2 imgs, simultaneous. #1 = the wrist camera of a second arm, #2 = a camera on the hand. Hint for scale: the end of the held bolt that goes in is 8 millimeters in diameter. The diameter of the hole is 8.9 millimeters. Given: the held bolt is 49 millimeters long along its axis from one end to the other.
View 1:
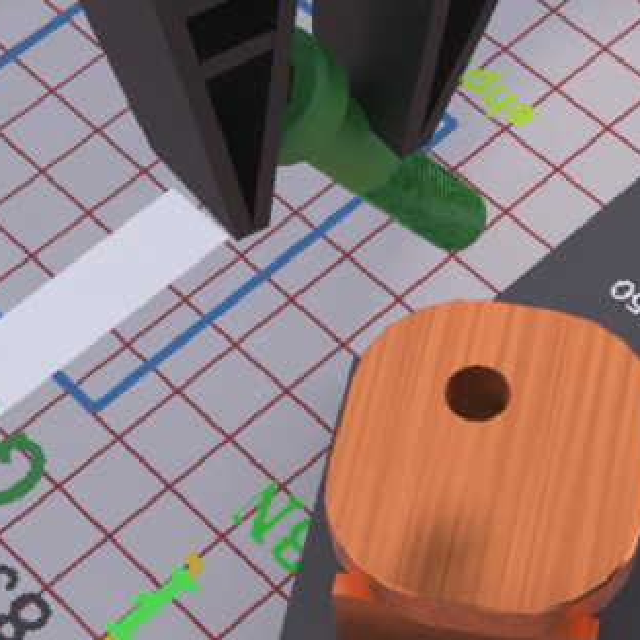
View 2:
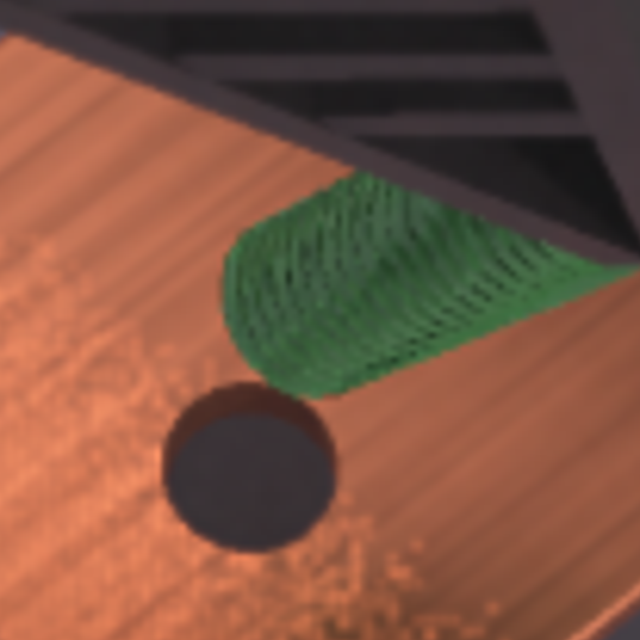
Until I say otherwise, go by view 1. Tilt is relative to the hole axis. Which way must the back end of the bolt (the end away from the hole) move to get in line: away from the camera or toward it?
Away from the camera
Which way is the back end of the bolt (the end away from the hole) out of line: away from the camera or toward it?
Toward it
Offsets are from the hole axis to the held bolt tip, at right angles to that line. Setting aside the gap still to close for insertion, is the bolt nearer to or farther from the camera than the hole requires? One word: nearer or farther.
nearer
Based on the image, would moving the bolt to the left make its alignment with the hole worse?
Yes
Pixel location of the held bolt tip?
(456, 219)
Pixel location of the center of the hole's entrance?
(477, 393)
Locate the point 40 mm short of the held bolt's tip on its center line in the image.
(305, 113)
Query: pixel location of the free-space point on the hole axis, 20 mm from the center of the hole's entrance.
(479, 308)
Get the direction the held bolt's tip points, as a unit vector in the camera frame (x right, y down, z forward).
[0.40, 0.08, 0.91]
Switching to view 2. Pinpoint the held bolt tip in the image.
(301, 308)
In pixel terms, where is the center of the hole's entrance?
(250, 467)
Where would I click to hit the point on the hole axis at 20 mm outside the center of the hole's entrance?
(243, 378)
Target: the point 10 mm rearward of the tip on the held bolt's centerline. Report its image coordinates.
(429, 249)
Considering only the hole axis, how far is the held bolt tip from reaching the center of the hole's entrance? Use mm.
39 mm
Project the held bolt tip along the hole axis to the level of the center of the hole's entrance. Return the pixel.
(303, 494)
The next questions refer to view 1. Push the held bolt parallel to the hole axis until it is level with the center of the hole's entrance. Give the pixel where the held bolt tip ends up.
(456, 397)
